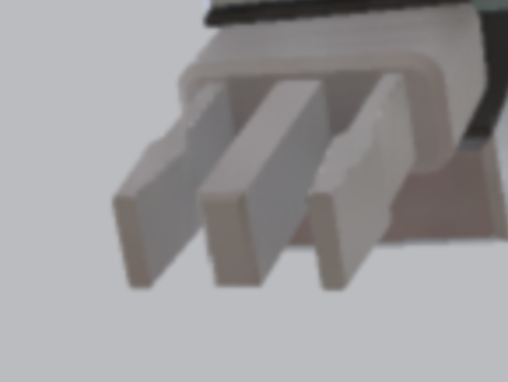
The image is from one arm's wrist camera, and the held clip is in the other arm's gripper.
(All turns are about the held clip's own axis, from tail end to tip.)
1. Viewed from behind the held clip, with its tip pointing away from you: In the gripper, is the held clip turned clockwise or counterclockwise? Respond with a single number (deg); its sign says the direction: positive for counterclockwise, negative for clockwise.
2
